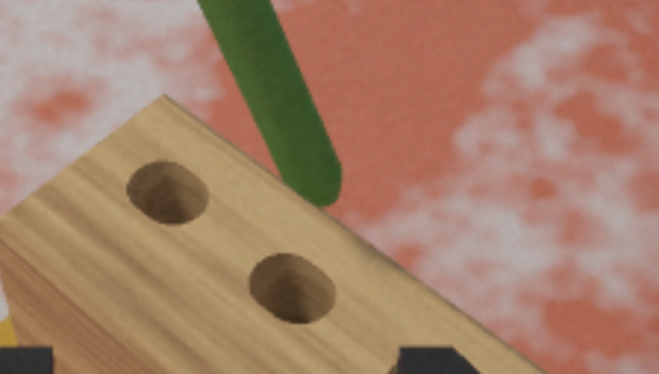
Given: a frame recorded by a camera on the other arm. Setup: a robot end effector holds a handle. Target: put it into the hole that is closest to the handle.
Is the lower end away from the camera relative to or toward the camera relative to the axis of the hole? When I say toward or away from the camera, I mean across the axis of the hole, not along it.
Away
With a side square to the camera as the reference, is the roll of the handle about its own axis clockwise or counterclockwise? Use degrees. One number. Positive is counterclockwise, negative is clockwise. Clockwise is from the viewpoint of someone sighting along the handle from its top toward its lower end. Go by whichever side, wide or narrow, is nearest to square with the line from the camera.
28
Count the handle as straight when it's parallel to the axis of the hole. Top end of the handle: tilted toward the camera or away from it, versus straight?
Away
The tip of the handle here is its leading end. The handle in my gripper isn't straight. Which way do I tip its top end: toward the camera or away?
Toward the camera.
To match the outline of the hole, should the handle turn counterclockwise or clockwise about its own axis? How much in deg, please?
1° counterclockwise
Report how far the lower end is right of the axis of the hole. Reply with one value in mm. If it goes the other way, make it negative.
3
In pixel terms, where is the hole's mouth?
x=292, y=288
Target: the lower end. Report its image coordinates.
x=321, y=193
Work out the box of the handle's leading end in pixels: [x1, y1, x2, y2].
[302, 179, 339, 207]
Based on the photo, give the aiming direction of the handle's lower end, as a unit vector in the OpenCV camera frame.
[0.35, 0.61, 0.71]
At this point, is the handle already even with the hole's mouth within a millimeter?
No
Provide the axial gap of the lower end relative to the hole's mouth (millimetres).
13
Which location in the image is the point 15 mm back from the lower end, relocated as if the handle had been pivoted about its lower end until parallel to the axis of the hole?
x=323, y=111
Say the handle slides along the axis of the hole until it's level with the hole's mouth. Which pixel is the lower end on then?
x=319, y=254
